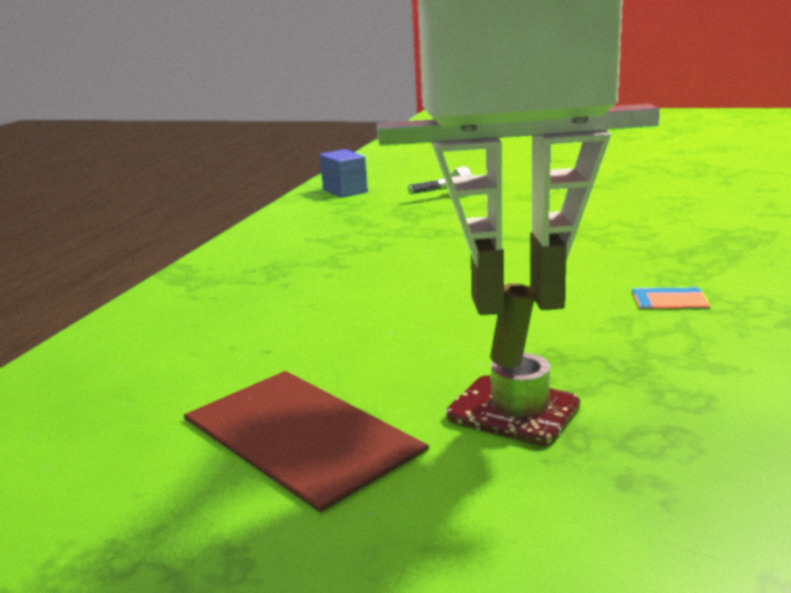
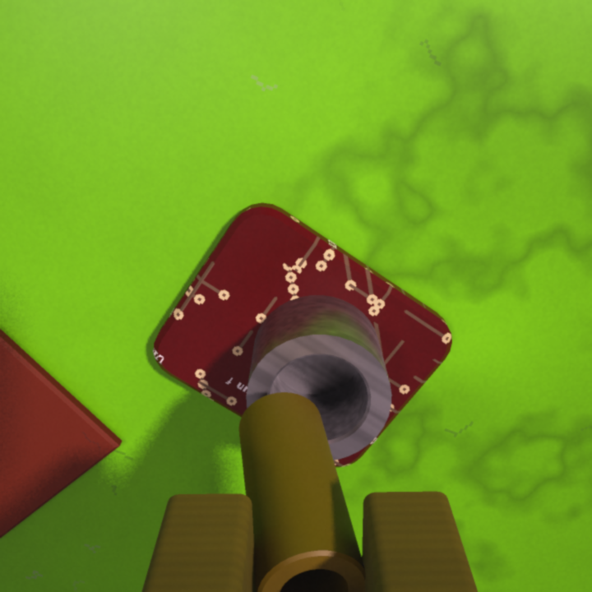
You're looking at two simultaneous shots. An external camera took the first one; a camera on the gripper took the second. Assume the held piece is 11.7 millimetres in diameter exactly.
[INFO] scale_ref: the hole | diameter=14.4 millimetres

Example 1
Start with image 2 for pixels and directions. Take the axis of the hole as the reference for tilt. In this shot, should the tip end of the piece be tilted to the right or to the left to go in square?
It should be tilted to the right.
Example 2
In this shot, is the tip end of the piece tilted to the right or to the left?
It's tilted to the left.
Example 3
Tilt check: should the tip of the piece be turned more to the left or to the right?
right
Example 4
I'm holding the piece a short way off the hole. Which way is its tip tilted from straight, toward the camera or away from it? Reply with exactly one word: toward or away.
toward
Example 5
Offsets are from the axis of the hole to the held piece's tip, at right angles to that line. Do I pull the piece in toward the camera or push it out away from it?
Pull it in toward the camera, 1.8 mm.
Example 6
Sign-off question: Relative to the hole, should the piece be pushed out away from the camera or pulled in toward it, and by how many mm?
In toward the camera, 1.8 mm
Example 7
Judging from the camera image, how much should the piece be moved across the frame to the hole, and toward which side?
5.5 mm toward the right
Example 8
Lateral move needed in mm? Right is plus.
5.5 mm
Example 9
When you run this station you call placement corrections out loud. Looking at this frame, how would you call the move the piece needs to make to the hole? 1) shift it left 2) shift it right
2
